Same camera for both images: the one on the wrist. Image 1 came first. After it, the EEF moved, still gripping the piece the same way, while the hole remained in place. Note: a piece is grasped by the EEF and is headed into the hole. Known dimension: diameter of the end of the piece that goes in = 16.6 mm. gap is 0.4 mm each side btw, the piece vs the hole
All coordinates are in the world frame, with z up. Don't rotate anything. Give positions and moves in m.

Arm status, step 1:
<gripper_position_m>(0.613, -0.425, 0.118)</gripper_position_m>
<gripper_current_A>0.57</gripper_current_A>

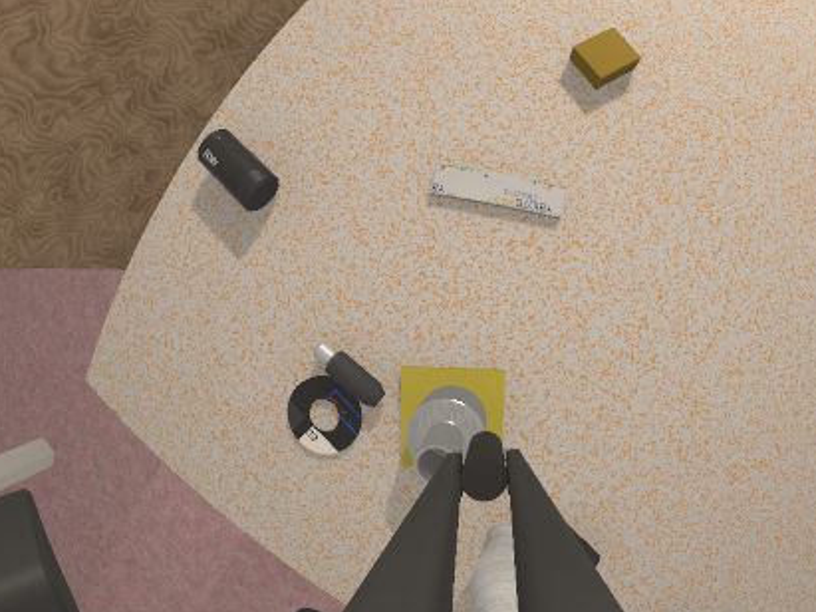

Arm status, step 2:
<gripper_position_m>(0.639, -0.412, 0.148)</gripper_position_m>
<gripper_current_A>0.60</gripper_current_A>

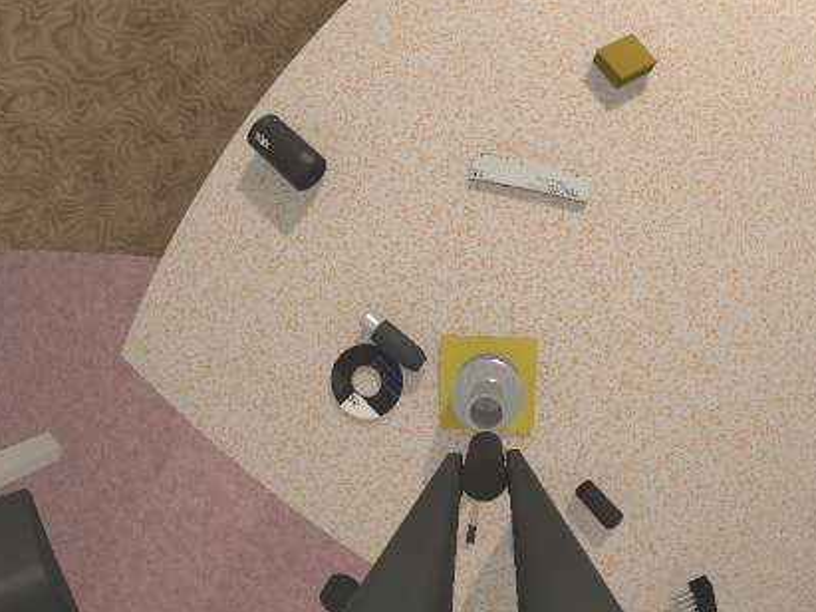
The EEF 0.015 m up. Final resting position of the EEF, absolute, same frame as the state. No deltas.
(0.639, -0.412, 0.163)
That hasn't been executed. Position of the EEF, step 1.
(0.613, -0.425, 0.118)
